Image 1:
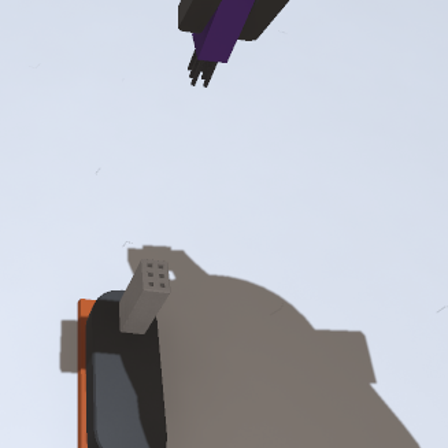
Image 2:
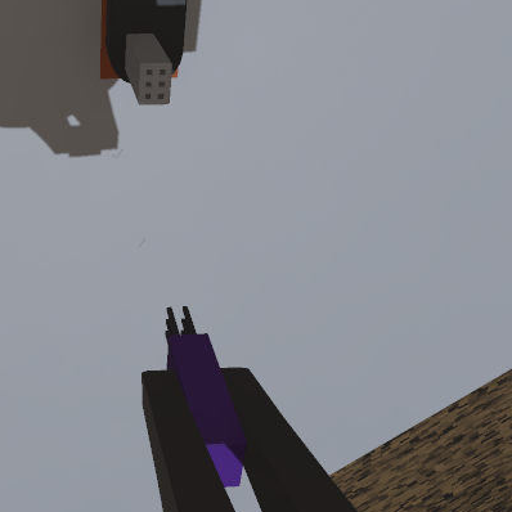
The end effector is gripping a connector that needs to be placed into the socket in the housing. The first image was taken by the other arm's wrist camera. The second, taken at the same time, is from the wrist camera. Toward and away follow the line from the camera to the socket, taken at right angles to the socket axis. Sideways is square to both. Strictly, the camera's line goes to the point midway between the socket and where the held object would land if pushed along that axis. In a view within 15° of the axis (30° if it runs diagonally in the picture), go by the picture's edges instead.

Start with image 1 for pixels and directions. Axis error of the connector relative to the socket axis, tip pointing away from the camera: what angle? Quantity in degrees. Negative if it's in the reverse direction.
-1
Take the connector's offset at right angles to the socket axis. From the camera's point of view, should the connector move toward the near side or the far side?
Toward the near side.
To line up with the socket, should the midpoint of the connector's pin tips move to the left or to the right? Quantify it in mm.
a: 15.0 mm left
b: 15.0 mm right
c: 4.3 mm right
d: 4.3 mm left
b
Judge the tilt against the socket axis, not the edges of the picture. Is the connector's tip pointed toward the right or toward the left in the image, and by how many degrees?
Toward the right, 2°
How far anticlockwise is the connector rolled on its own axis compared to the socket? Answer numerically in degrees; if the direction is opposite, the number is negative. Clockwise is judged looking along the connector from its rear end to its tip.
1
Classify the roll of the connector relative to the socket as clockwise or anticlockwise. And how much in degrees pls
1° anticlockwise
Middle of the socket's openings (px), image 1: (156, 274)
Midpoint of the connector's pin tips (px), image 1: (197, 77)
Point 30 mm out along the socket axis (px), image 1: (194, 207)
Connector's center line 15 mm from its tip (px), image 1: (218, 26)
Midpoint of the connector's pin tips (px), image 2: (176, 320)
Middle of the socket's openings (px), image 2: (155, 84)
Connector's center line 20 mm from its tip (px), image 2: (202, 406)
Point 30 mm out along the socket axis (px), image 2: (182, 139)
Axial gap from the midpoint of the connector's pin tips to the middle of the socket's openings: 40.1 mm
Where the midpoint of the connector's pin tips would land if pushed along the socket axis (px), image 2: (144, 210)
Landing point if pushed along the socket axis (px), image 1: (150, 180)
